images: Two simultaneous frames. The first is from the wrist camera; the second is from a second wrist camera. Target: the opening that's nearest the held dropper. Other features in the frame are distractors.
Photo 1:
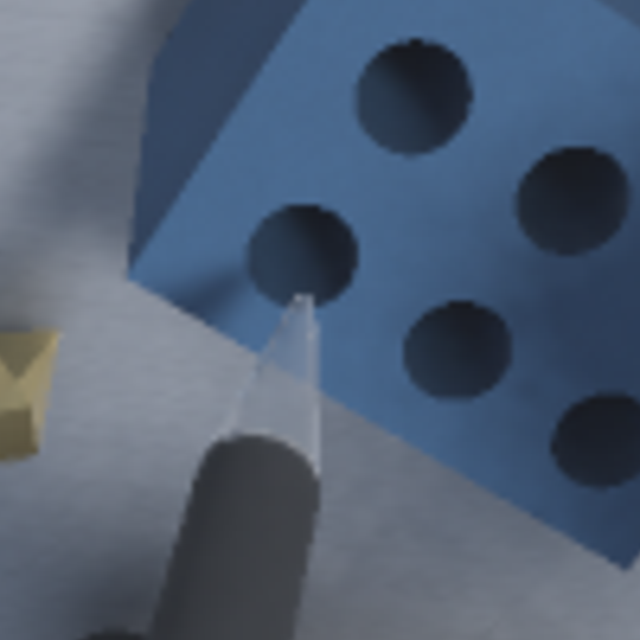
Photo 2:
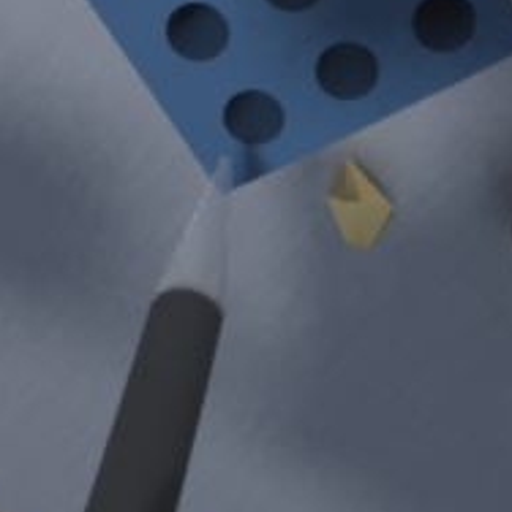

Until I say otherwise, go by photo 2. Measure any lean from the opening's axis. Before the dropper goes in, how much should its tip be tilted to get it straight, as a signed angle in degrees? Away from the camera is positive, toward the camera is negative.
+7°
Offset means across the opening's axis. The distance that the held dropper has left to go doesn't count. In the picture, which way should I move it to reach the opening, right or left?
right
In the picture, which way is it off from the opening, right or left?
left
